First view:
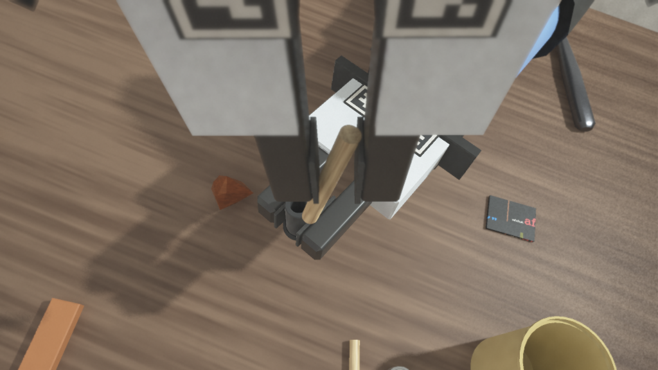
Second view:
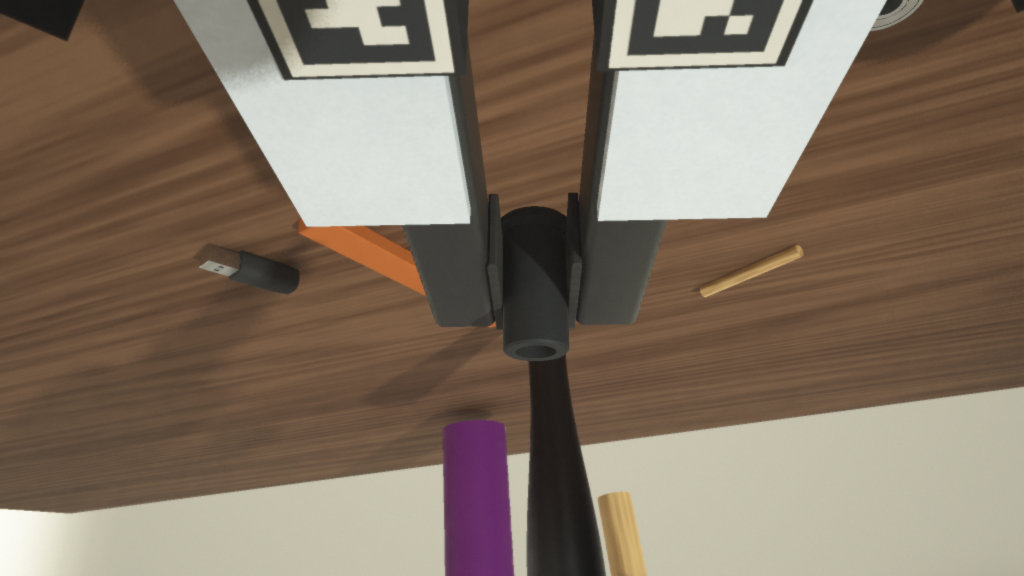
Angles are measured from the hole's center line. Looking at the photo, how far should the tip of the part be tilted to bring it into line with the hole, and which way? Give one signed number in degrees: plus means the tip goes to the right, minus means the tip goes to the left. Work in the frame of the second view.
7°
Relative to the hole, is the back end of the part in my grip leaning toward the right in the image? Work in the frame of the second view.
Yes
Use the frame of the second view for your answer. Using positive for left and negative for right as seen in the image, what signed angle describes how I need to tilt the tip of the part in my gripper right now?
-7°
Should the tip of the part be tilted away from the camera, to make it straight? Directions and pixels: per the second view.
No
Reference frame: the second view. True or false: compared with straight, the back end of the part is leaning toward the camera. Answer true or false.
true
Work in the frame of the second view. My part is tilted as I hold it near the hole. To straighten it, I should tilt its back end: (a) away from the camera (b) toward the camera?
a
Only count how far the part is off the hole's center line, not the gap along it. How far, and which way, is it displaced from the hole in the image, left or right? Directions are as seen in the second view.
11.9 mm right
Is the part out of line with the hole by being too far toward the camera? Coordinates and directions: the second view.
No
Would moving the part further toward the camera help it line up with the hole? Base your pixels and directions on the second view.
Yes
